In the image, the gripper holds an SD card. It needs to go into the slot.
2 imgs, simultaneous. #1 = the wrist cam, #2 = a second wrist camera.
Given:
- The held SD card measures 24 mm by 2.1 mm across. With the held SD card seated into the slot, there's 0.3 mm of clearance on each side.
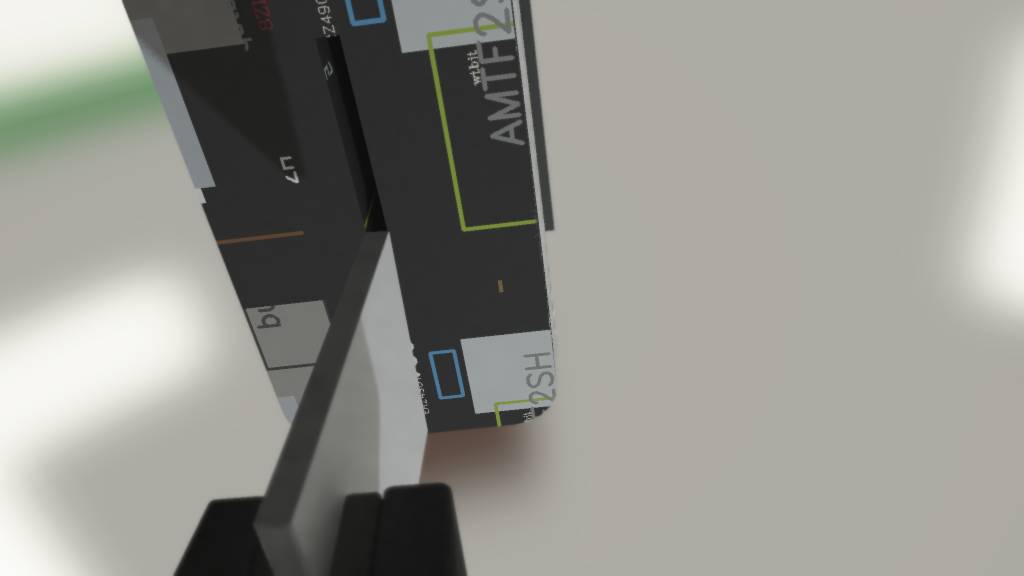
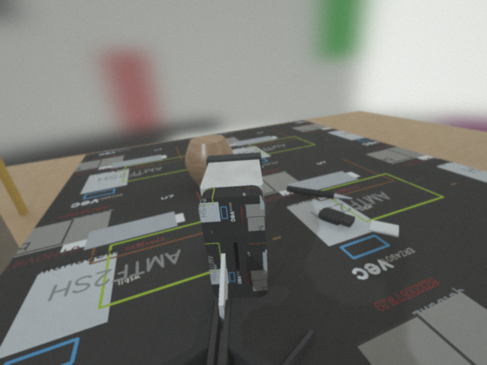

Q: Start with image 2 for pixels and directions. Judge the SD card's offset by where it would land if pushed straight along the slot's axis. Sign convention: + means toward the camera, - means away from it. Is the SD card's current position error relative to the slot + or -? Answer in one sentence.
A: The error is +.
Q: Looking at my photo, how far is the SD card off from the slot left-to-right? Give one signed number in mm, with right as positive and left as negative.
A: -7 mm
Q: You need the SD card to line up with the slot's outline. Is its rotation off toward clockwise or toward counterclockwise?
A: It's off toward clockwise.
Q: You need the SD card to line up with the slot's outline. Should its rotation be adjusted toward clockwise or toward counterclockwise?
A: It should be adjusted toward counterclockwise.
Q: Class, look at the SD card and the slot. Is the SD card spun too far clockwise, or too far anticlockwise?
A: clockwise
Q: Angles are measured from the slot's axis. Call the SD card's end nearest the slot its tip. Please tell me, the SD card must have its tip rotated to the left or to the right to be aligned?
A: To the right.
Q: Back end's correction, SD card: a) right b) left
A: b
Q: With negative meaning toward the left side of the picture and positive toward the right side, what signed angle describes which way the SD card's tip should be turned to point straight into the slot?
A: +3°
